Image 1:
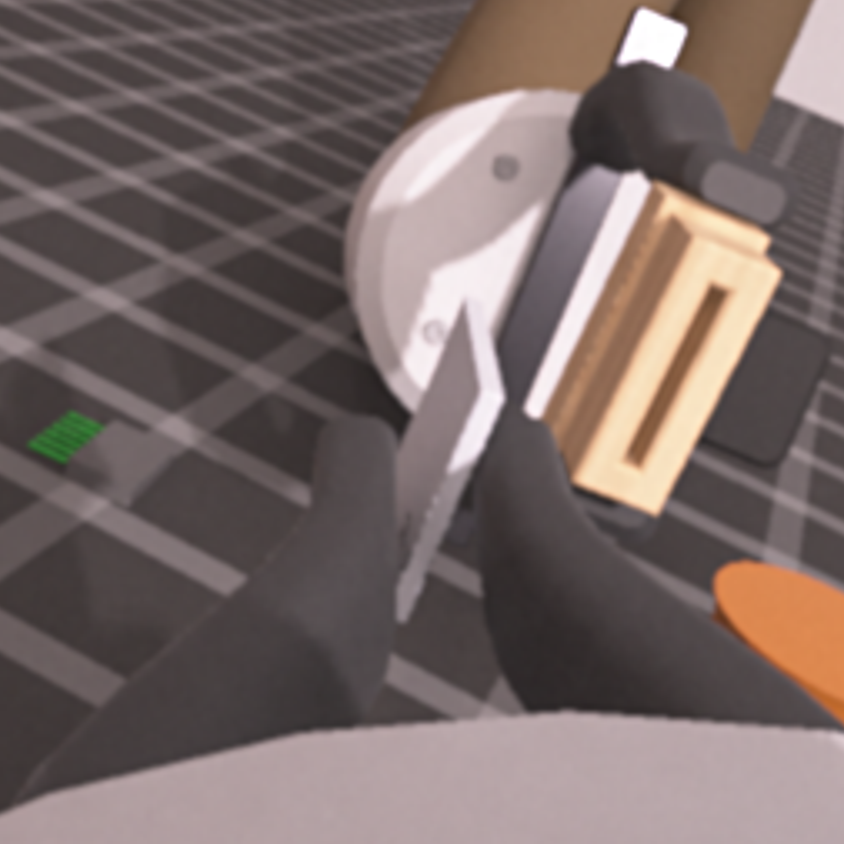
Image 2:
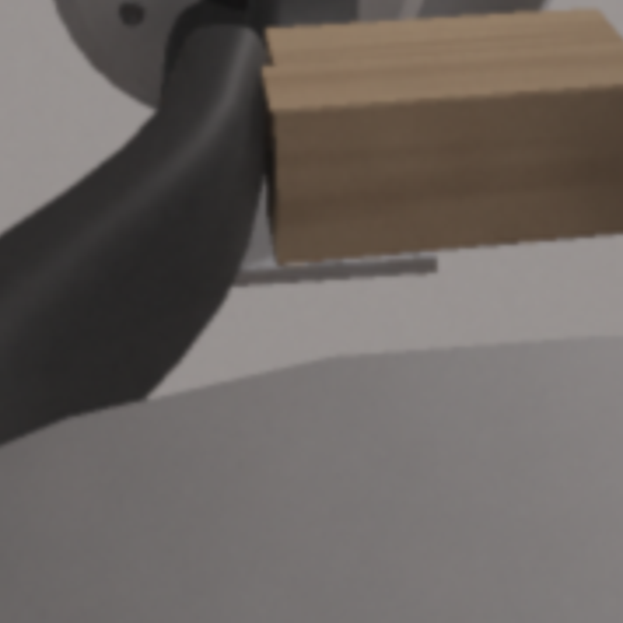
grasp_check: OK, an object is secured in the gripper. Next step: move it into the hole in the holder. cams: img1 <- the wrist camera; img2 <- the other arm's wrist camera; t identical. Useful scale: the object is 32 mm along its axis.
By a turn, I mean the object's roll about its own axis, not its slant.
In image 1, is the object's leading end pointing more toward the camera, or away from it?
Away

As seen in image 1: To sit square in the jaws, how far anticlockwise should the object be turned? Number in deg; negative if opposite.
21.5

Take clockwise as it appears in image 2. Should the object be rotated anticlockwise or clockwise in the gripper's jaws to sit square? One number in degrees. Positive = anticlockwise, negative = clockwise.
-21.5
